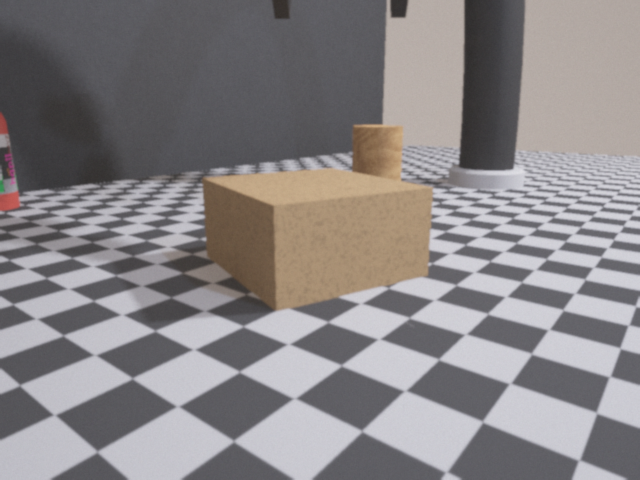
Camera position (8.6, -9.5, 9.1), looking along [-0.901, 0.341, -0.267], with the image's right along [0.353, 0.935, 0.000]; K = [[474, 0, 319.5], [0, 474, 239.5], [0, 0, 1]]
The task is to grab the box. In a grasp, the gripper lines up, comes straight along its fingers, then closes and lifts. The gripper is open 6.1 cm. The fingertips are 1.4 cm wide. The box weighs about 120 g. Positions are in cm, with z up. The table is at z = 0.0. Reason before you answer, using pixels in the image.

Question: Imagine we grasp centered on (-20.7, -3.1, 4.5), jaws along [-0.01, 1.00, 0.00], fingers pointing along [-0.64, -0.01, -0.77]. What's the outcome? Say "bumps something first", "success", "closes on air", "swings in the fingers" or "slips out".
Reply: Open fingertips: (201, 187) and (296, 181)
Their height above the table: 4.5 cm
Way in: a finger hits the box at (316, 176).
Answer: bumps something first
